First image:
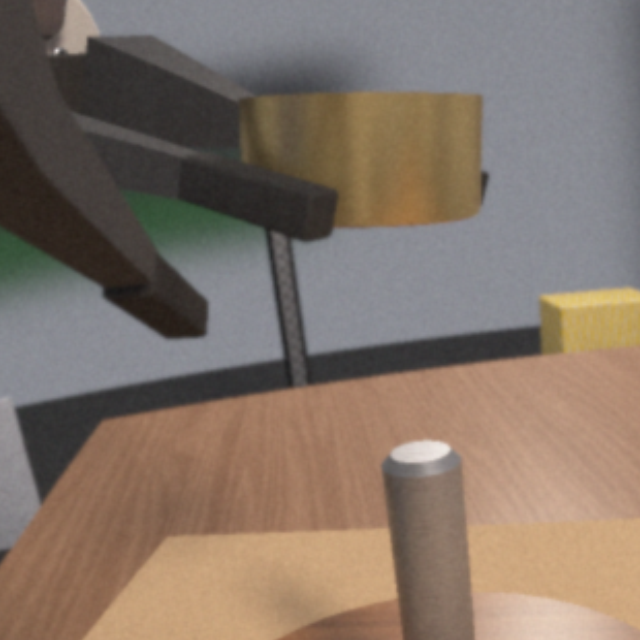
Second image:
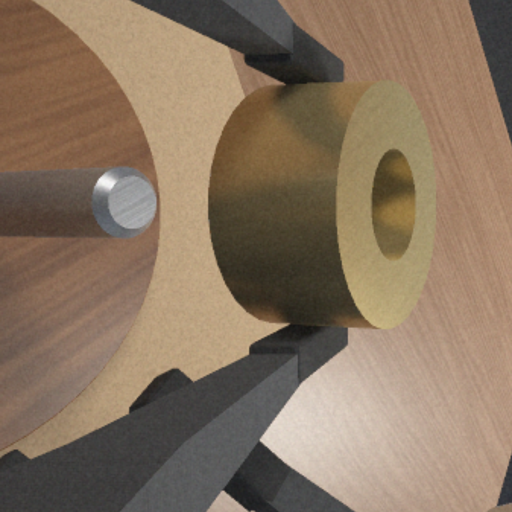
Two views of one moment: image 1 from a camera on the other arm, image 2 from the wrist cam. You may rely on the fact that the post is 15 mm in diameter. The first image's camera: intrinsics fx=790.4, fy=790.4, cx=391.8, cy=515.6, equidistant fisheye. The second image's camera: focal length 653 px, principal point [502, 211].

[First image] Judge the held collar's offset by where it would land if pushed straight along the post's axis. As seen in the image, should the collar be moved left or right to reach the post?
Right
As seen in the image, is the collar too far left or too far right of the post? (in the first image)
Too far left
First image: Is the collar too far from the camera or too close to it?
Too far from the camera, by 2.9 mm.
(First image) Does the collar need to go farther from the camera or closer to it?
Closer to the camera, by 2.9 mm.
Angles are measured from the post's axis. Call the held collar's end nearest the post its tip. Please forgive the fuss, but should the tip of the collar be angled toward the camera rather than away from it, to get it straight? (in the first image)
Yes
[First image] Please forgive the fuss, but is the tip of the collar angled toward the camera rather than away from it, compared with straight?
No
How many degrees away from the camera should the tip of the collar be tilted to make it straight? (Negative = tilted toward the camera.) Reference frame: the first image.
-5.5°
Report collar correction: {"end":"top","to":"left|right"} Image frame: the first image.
{"end":"top","to":"left"}
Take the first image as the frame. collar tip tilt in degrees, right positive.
-6.1
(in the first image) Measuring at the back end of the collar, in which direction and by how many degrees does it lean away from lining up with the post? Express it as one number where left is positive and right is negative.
-6.1°
